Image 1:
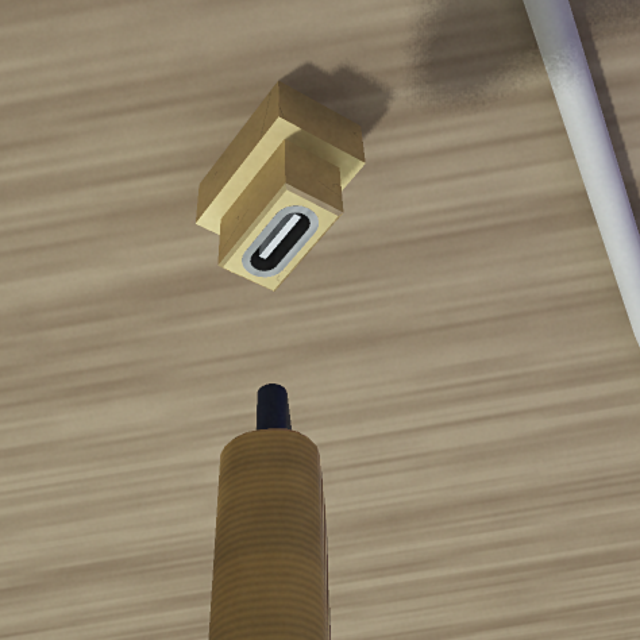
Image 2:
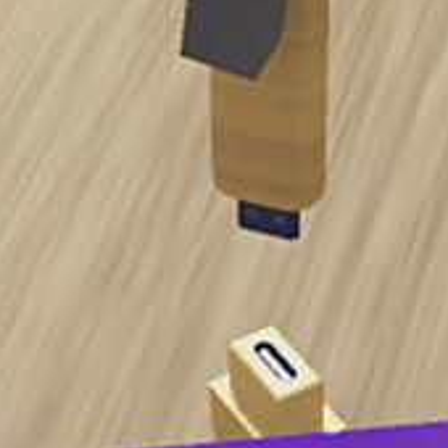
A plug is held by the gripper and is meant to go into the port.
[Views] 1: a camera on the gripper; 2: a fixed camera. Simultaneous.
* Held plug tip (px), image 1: (275, 414)
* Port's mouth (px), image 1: (279, 242)
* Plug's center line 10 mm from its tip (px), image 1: (274, 516)
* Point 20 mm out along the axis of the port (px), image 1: (281, 393)
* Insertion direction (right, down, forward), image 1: [-0.08, -0.59, 0.81]
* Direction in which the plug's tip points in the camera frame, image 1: [-0.06, -0.57, 0.82]
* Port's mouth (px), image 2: (275, 361)
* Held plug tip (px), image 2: (269, 230)
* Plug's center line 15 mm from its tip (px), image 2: (268, 135)
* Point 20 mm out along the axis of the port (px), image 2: (272, 244)
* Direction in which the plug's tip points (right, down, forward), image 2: [0.00, 0.76, 0.65]
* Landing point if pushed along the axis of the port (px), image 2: (272, 357)
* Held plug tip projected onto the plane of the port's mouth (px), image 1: (274, 246)
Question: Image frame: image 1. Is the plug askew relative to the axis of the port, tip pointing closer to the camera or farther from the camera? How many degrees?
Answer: 0.8° farther
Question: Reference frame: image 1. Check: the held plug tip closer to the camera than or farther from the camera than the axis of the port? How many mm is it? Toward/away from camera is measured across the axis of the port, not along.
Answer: 1 mm farther
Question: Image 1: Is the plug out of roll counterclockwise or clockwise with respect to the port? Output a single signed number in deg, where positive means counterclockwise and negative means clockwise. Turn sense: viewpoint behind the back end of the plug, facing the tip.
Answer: +38.1
